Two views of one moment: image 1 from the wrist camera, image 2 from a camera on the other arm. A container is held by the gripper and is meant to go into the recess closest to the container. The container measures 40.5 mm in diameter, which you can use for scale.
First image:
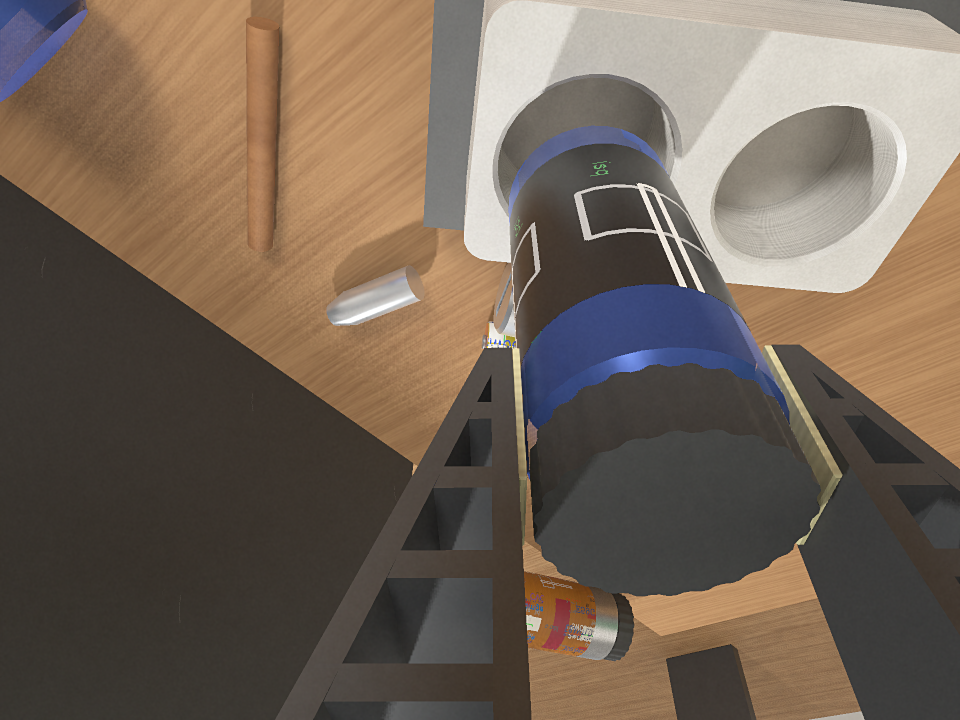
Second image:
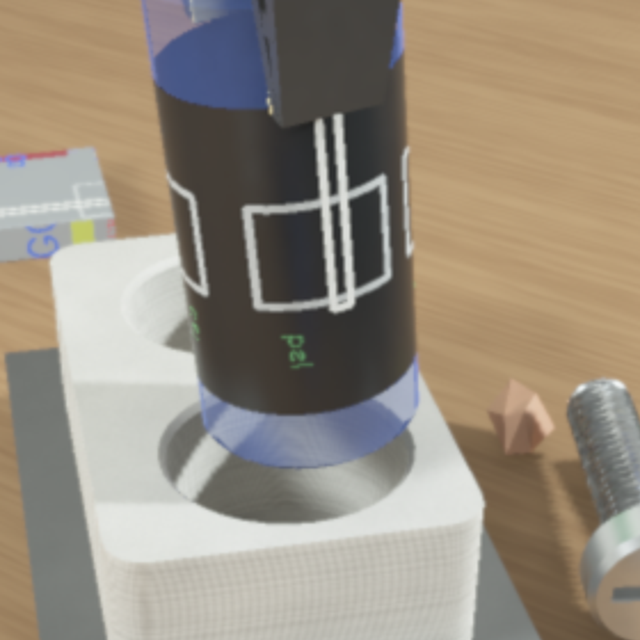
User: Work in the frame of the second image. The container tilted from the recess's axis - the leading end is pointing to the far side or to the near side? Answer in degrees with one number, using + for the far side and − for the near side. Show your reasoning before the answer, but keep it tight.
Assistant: Leading end at (310, 411)
50 mm back along its center line: (287, 163)
If it were straight, that would be at (312, 158)
The difference has a component of 3.5 px to the near side
At about 2.51 px/mm, that's 3.5 / 2.51 = 1.4 mm
Its tail end leans asin(1.4 / 50) = 2° that way, so its leading end points to the far side
Answer: +2
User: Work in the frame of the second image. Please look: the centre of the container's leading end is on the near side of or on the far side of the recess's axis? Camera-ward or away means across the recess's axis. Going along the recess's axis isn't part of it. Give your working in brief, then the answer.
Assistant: The second image: leading end at (310, 411), recess at (286, 448)
The first image: leading end at (586, 201), recess at (585, 170)
Let g be the gap along the axis, d the offset away from the second image's camera, and s the offset to the right in the second image
s ≈ 4.7 mm
In the second image it looks 6.8 mm out along the axis: 0.83 g + 0.56 d - 0.01 s = 6.8
In the first image it looks -1.5 mm across the axis (right is positive): 0.81 d - 0.58 s = -1.5
Solving: g = 7.2 mm, d = 1.5 mm
Answer: far side
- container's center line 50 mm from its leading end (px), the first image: (617, 317)
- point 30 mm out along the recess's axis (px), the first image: (600, 236)
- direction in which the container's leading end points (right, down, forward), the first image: [0.01, -0.65, 0.76]
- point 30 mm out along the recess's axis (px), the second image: (285, 307)
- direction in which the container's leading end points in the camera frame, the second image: [0.11, 0.76, 0.64]
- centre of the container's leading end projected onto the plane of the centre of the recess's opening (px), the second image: (310, 443)
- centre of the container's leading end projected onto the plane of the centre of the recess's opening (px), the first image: (583, 187)
